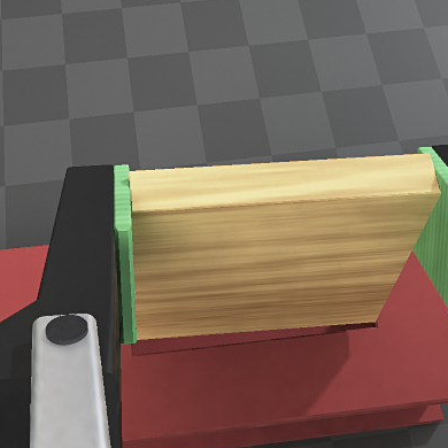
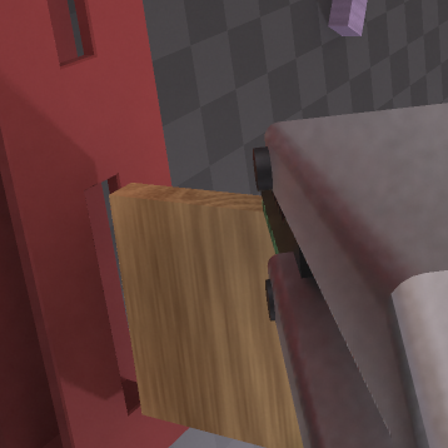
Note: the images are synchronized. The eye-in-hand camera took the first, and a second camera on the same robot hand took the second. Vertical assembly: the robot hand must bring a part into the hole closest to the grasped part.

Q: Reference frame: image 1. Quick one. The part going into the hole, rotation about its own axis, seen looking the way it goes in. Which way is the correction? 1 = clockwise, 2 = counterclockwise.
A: 2
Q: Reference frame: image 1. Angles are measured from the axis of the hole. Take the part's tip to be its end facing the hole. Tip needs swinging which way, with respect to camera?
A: Away from the camera.
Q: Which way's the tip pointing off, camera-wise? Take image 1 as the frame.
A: Toward the camera.
